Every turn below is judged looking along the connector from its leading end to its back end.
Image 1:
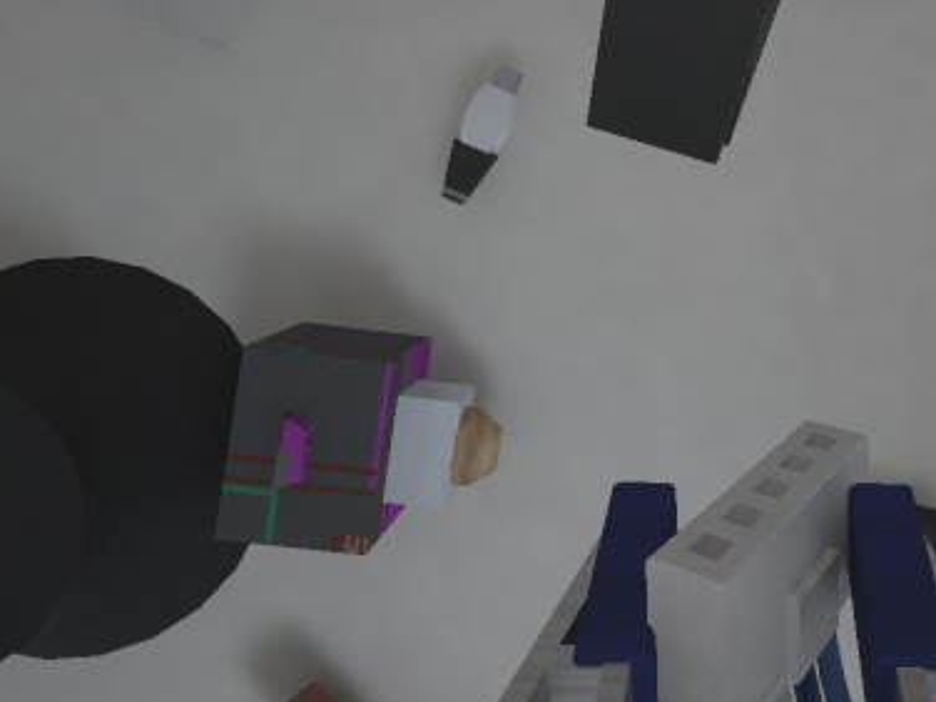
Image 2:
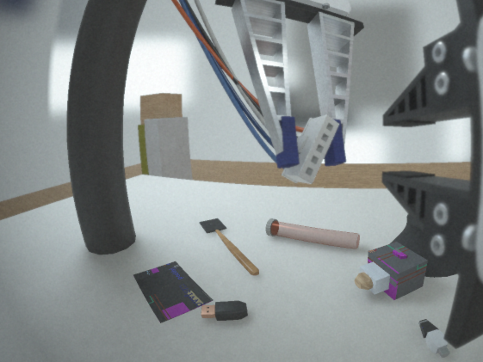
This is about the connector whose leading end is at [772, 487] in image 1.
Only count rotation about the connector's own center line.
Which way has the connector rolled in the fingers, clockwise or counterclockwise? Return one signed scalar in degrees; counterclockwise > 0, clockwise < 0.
-30
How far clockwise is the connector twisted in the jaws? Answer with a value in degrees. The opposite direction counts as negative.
30
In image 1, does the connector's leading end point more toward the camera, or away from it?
toward
